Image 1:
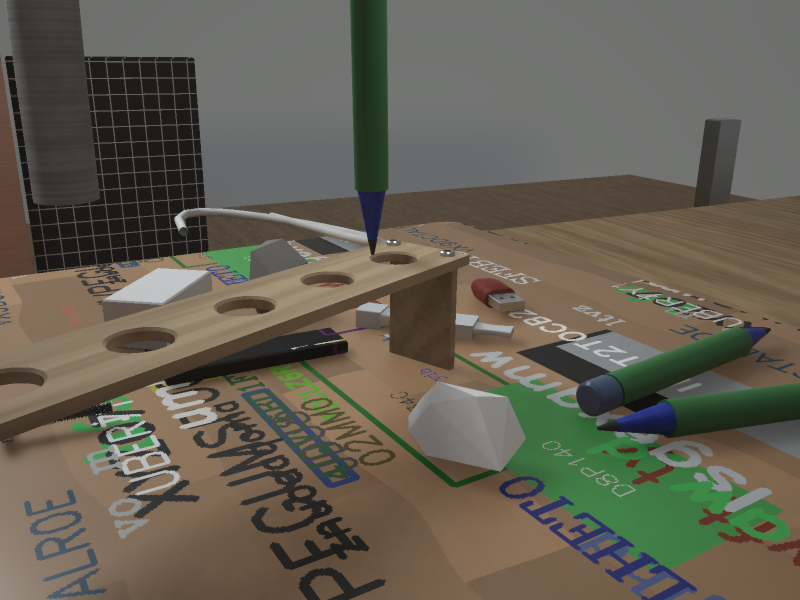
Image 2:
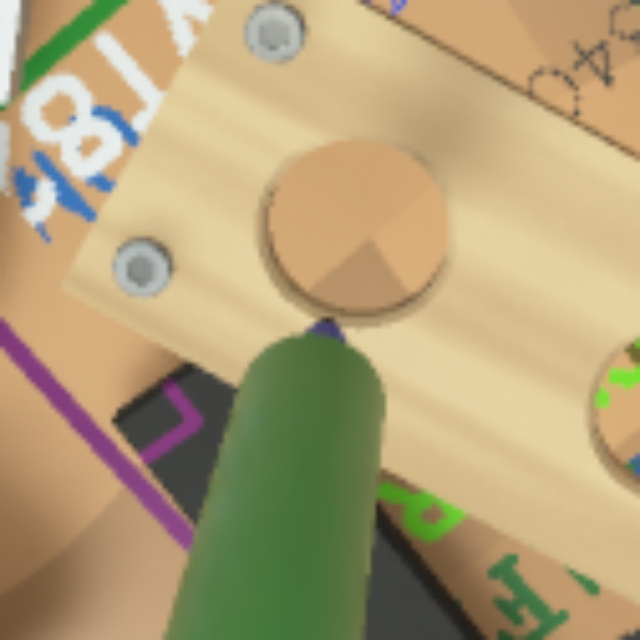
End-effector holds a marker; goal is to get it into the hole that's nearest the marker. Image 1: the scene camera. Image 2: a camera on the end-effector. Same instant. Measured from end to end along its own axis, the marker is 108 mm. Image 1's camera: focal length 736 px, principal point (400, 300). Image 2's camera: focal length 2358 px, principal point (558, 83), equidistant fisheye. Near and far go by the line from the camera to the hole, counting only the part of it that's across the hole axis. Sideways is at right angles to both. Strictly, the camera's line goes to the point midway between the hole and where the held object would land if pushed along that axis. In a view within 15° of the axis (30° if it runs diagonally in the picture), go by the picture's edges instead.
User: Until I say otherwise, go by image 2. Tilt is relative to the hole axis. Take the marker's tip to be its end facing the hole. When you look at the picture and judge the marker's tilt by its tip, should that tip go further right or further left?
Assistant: The tip should go further right.

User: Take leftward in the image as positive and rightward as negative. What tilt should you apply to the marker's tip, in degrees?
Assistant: -2.2°

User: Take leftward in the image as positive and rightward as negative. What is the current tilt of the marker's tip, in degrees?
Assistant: 2.2°

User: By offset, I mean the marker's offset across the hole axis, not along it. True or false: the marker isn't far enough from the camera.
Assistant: False

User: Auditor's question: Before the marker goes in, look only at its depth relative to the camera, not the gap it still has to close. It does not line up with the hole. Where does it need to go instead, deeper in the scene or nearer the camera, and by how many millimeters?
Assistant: Nearer the camera, 8.3 mm
